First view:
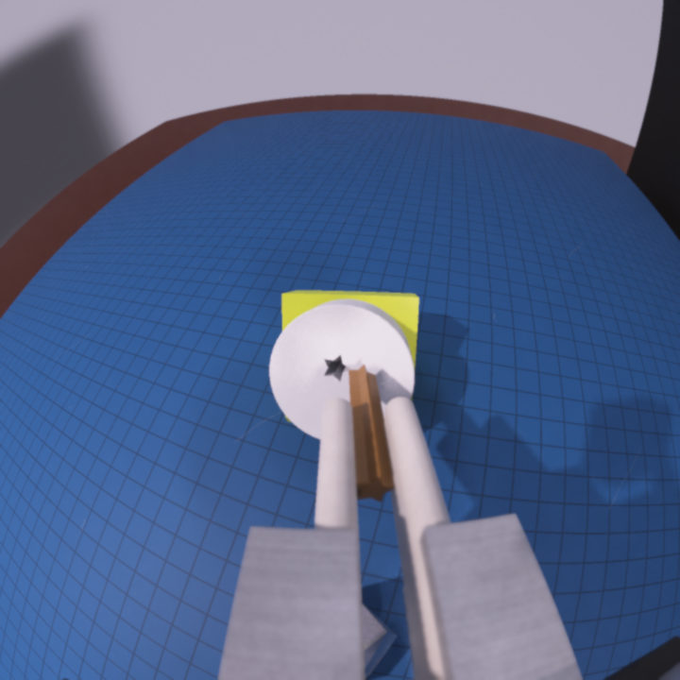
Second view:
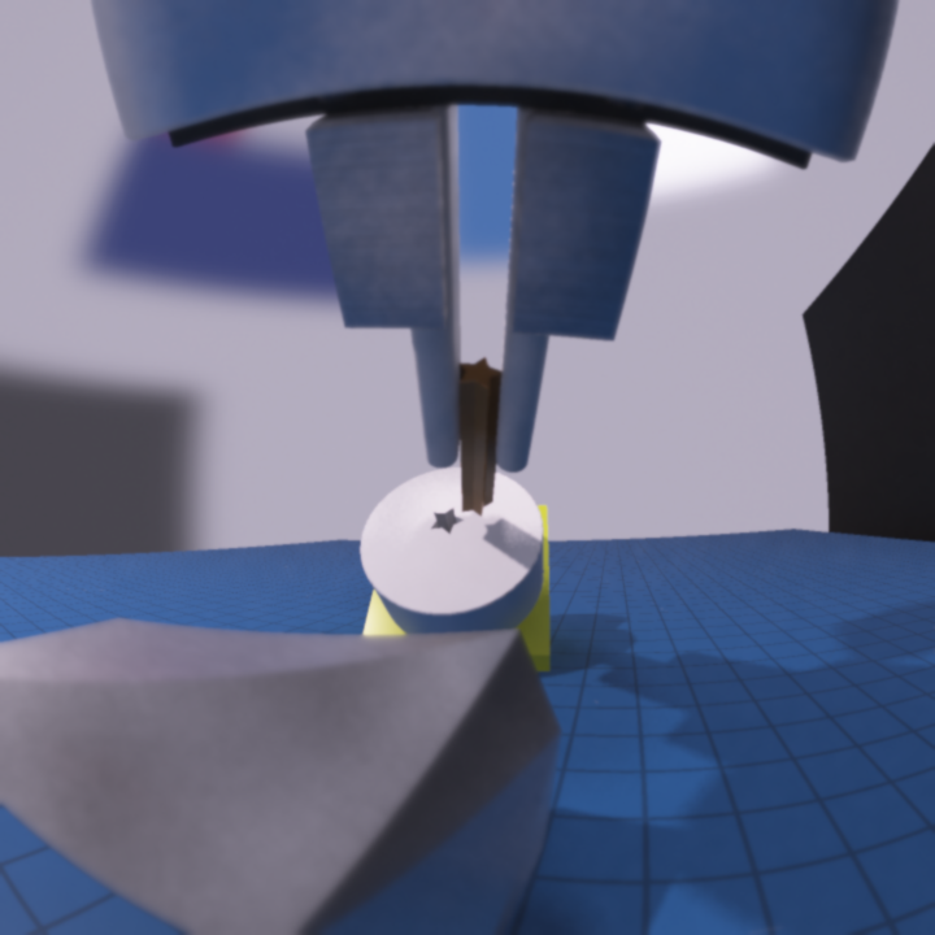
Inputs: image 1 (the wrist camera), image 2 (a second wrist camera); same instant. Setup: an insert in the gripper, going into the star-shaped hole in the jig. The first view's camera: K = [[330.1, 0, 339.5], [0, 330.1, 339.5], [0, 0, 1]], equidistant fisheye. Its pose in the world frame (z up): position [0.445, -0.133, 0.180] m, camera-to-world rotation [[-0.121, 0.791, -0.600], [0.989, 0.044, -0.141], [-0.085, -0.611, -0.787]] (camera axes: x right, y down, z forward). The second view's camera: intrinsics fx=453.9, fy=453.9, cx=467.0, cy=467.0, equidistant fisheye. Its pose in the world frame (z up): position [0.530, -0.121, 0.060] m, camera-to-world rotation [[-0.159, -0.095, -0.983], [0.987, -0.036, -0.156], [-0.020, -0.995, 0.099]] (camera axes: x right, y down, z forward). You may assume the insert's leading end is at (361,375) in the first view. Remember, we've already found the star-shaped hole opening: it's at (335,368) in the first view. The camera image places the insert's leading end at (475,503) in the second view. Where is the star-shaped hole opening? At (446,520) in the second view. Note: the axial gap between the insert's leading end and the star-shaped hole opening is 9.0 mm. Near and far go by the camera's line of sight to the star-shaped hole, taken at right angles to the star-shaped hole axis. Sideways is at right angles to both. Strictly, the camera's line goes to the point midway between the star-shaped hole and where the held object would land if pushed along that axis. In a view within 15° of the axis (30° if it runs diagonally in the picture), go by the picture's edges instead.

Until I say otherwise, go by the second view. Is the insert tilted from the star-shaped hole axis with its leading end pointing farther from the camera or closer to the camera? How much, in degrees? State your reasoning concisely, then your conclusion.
If it were straight, the insert would be seen about 42° from end-on
It's seen about 30° from end-on
Its rear end leans 42 - 30 = 12° closer to the camera, so its leading end points farther from the camera
Answer: farther, 12°
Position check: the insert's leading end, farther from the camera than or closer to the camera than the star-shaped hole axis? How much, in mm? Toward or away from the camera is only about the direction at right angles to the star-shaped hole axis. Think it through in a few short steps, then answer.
The second view: leading end at (475,503), star-shaped hole at (446,520)
The first view: leading end at (361,375), star-shaped hole at (335,368)
Let g be the gap along the axis, d the offset away from the second view's camera, and s the offset to the right in the second view
s ≈ 11.5 mm
In the second view it looks 3.1 mm out along the axis: 0.65 g + 0.76 d - 0.04 s = 3.1
In the first view it looks -2.1 mm out along the axis: 0.33 g - 0.7 d - 0.63 s = -2.1
Solving: g = 9.1 mm, d = -3.1 mm
Answer: closer, 3.1 mm
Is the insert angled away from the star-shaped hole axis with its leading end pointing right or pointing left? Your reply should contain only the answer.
left
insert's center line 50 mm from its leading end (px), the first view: (370,460)
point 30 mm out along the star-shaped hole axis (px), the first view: (322,392)
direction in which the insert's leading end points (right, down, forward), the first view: [0.00, -0.39, 0.92]
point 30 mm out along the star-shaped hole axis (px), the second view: (430,460)
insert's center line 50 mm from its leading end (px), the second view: (478,404)
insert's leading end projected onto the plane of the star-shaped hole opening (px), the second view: (478,519)
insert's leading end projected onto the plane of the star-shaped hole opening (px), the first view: (362,369)
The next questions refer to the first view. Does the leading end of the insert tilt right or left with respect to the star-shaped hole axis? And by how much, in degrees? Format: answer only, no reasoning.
left, 12°
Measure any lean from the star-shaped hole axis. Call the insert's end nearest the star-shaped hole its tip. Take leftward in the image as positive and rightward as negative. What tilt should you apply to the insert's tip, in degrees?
-12°
